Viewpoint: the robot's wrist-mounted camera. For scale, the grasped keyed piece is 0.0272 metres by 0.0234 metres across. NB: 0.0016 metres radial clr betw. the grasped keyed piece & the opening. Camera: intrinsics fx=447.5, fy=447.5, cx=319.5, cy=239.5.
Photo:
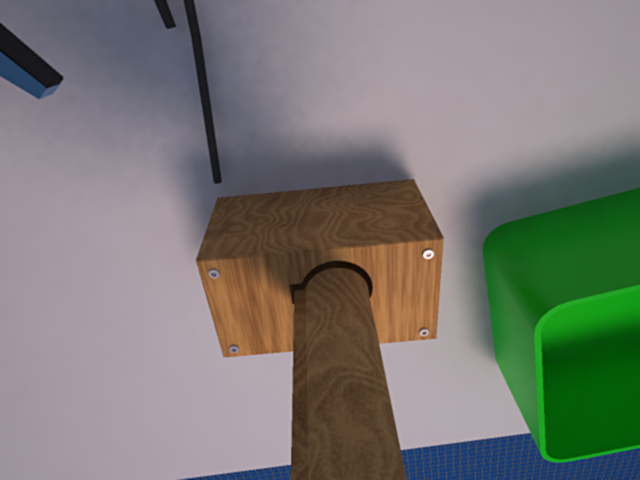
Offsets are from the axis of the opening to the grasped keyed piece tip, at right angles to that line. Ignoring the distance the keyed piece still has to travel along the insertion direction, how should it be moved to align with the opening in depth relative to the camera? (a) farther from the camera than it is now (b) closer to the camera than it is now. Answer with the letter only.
b
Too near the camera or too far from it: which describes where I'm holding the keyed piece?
Too far from it.
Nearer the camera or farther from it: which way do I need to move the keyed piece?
Nearer the camera.
